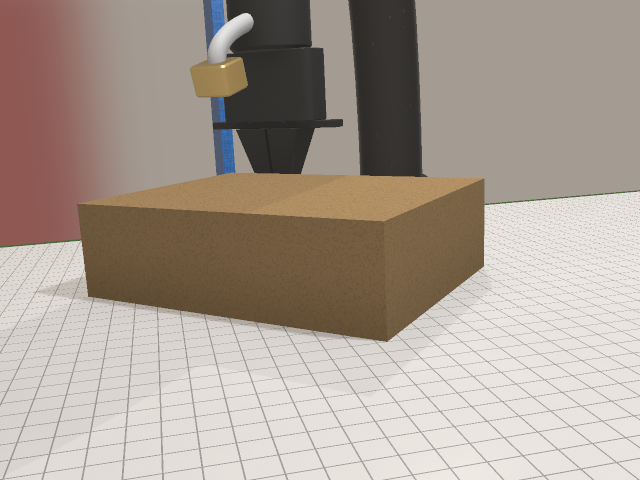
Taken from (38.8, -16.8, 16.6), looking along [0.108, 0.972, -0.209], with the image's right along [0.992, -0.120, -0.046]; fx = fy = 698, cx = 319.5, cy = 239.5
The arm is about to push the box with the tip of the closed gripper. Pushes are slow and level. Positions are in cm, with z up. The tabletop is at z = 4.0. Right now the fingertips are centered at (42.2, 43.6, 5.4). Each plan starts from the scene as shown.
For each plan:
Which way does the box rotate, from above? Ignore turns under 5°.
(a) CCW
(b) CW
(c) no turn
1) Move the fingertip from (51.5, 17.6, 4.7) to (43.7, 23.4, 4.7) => b
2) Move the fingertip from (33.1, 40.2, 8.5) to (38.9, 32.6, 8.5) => c
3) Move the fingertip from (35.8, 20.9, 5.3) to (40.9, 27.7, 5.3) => c
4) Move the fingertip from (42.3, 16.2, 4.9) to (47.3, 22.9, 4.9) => a
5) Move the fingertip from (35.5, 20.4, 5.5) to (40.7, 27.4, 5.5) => c
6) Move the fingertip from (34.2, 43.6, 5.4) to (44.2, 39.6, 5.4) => b
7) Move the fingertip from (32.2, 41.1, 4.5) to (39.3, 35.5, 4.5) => b
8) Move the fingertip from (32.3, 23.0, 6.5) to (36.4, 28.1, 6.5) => b
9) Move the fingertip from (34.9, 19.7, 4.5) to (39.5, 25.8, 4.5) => c
